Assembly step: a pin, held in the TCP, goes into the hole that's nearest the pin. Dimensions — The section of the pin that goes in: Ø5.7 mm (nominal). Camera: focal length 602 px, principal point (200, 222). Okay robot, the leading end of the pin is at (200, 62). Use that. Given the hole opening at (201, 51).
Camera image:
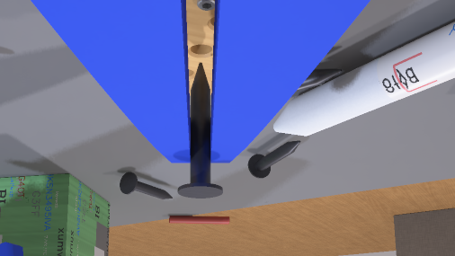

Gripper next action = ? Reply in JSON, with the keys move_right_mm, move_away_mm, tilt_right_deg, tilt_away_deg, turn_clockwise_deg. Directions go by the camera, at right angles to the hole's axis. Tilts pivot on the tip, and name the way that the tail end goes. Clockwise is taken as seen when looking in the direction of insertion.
{"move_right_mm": 0.2, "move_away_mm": -0.2, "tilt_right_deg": 0, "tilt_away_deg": 0, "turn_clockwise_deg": 0}
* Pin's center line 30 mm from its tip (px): (200, 162)
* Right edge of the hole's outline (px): (212, 51)
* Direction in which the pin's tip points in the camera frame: [0.00, -0.98, 0.22]
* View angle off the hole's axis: 61°
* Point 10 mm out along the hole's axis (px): (201, 83)
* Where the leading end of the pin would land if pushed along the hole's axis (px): (200, 51)
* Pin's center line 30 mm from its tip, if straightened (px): (200, 162)
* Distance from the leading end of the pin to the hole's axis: 0 mm
